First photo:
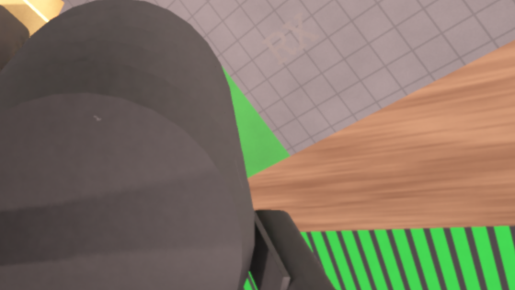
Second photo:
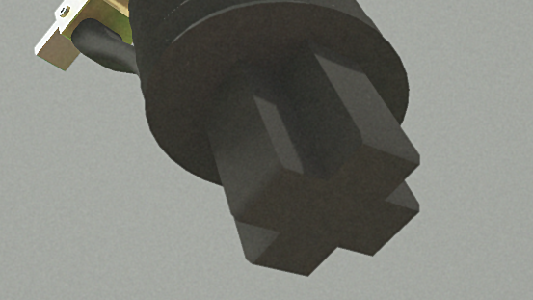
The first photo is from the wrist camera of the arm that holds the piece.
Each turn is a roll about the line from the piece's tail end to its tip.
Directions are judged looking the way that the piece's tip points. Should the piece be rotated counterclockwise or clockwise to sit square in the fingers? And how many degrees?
13 degrees counterclockwise
